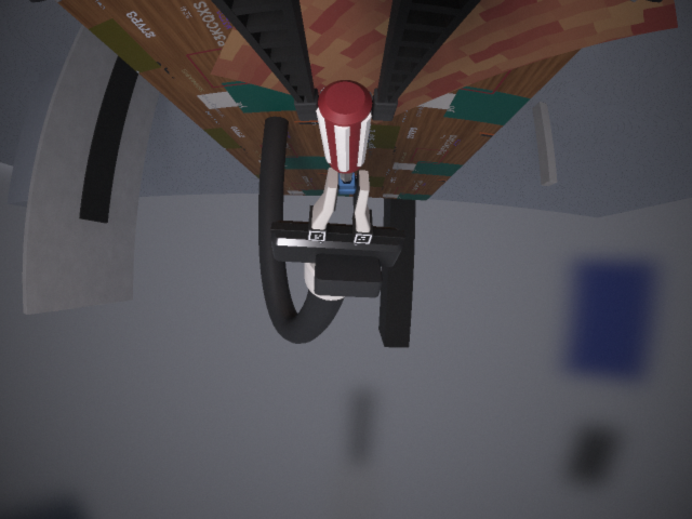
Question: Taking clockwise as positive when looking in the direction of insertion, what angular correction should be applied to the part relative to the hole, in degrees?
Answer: 15°

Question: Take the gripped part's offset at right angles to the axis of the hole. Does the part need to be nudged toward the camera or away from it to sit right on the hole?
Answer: Away from it
